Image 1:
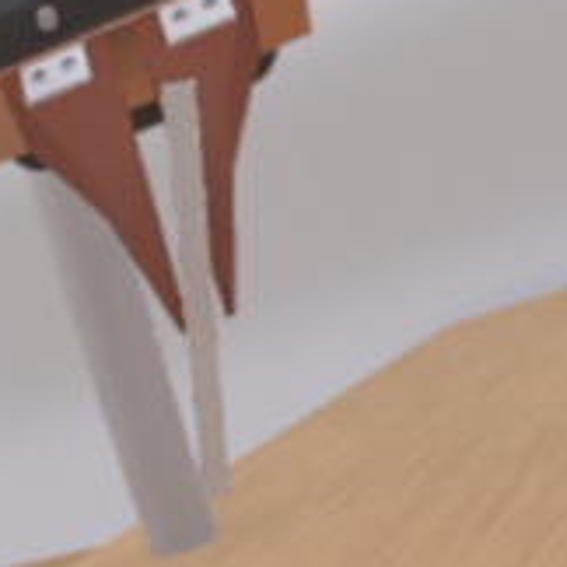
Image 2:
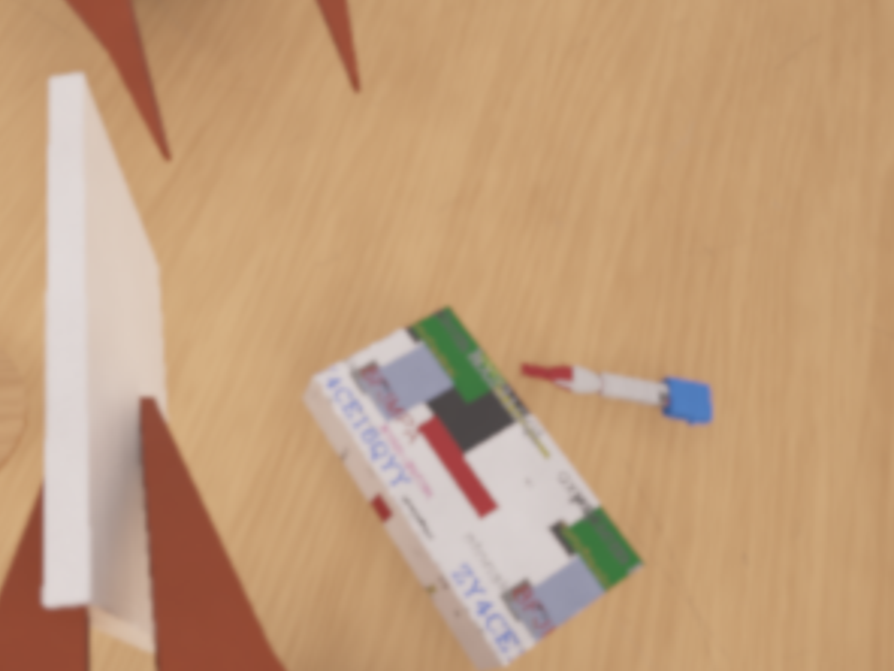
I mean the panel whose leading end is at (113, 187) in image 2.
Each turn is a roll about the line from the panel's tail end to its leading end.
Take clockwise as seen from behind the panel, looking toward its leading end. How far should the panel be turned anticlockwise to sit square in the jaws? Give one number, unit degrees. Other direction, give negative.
-12
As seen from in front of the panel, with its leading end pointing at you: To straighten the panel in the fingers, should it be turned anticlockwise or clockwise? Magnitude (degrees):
12° anticlockwise
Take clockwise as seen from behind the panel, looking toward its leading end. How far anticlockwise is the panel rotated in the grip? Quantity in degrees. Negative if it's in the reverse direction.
12
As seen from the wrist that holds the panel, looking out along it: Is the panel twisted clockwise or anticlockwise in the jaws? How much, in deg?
12° anticlockwise
